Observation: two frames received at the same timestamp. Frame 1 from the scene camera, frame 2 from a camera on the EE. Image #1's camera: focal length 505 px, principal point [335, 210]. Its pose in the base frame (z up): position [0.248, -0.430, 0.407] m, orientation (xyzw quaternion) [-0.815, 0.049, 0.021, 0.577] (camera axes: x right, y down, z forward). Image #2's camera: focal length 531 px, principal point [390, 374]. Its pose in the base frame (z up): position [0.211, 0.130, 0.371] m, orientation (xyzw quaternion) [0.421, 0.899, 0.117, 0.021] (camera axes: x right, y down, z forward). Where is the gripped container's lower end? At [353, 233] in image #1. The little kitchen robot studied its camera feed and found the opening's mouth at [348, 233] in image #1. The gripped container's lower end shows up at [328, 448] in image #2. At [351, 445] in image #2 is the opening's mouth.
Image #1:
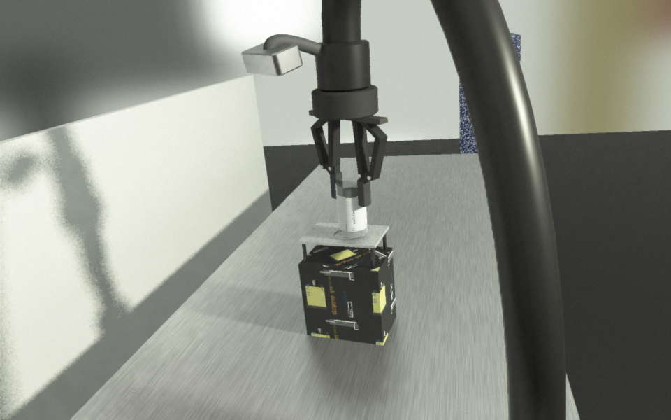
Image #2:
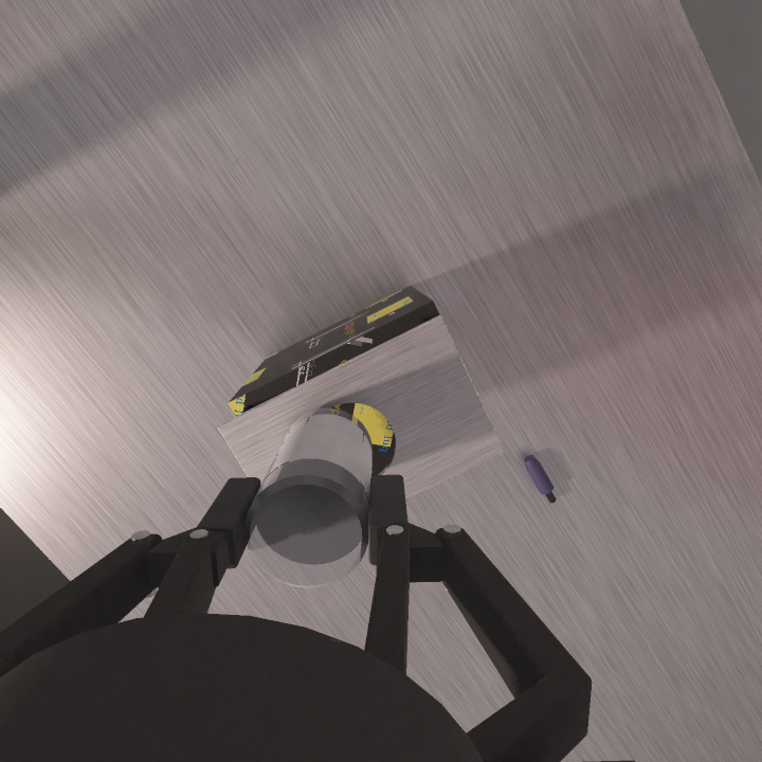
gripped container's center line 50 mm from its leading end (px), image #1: [351, 197]
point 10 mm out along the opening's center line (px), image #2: [351, 454]
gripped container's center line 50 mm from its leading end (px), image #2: [314, 502]
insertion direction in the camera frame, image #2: [-0.06, -0.23, 0.97]
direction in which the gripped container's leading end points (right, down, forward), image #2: [-0.02, -0.22, 0.97]
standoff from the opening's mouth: 2 mm
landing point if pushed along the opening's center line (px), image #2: [329, 446]
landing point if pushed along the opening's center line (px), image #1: [353, 235]

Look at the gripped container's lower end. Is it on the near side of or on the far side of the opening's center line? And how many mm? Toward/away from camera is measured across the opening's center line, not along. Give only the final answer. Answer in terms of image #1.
near side, 7 mm

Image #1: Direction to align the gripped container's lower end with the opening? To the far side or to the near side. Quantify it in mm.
far side, 7 mm

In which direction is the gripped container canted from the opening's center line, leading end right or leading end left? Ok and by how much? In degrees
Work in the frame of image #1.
left, 1°

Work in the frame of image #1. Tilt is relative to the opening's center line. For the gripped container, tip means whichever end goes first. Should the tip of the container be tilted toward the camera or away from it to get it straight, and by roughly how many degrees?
Toward the camera, 2°

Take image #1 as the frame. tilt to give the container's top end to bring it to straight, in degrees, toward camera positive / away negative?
-2°
